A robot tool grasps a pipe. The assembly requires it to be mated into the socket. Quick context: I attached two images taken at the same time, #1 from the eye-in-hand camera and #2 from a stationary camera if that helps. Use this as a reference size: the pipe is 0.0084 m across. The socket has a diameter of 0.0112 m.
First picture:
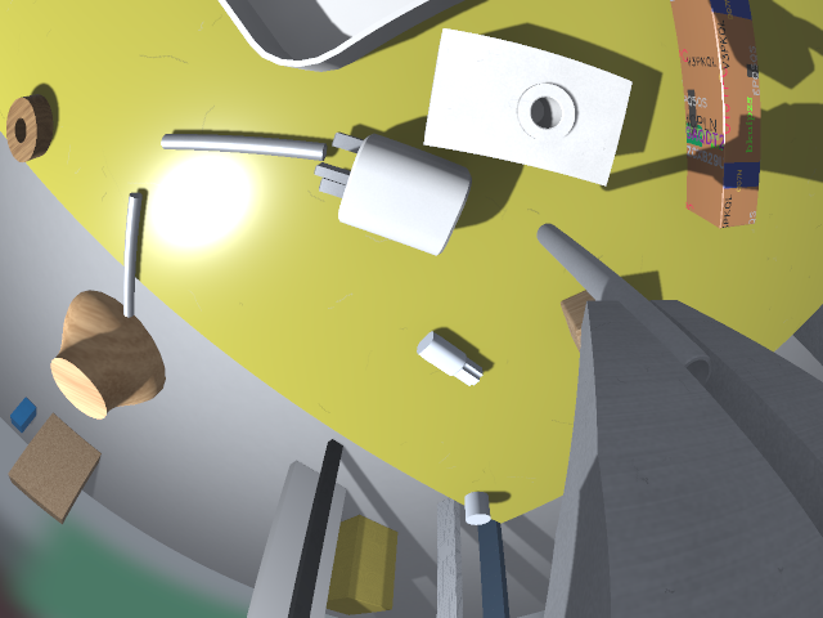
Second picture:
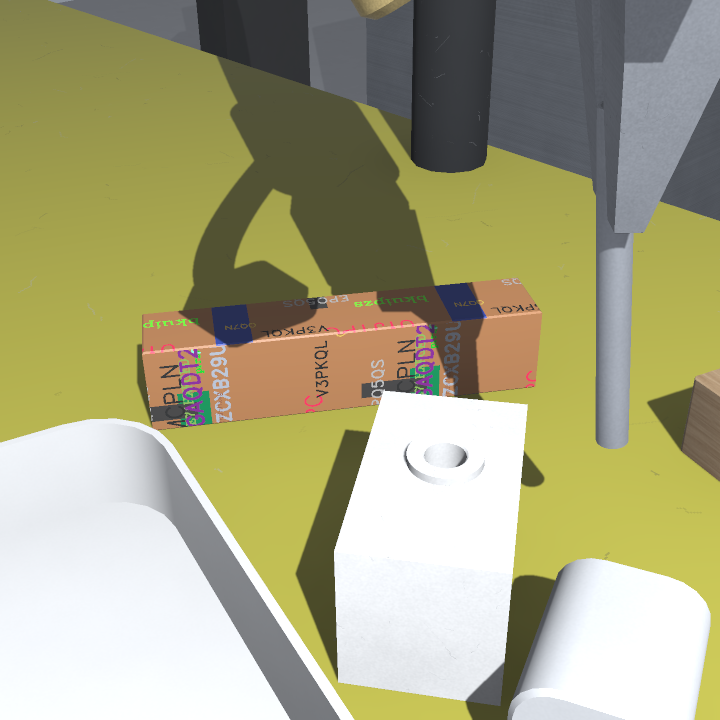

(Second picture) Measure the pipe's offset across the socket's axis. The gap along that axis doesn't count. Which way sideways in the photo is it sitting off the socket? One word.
right
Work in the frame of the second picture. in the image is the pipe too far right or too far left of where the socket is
too far right
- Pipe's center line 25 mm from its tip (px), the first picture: (570, 254)
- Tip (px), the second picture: (611, 439)
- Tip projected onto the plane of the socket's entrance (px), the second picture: (610, 447)
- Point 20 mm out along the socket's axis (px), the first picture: (567, 115)
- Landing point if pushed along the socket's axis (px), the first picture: (545, 232)
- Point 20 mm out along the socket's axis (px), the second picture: (448, 390)
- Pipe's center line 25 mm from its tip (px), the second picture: (613, 359)
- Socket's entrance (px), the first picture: (547, 112)
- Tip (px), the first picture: (547, 234)
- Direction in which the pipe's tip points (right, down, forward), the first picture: [0.05, -0.42, 0.91]
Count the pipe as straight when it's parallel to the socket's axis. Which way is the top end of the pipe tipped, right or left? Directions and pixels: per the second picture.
It's tipped left.
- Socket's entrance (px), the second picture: (445, 454)
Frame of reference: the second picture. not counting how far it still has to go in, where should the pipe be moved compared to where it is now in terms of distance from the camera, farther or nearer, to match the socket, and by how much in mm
nearer, 10.8 mm
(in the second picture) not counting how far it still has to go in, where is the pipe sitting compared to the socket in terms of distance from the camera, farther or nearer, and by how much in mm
farther, 10.8 mm
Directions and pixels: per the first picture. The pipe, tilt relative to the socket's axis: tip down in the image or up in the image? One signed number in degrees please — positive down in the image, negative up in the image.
6.3
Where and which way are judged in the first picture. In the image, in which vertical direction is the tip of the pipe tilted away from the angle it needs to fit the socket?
Down
